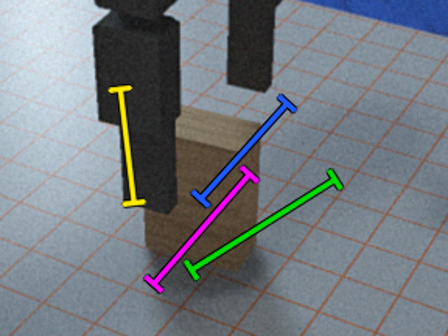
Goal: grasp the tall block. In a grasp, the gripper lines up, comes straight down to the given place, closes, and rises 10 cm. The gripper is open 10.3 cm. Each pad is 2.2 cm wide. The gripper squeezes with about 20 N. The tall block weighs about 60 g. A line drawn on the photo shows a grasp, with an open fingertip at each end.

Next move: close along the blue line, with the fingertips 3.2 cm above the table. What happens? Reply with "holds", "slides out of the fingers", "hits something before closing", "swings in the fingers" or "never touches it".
hits something before closing
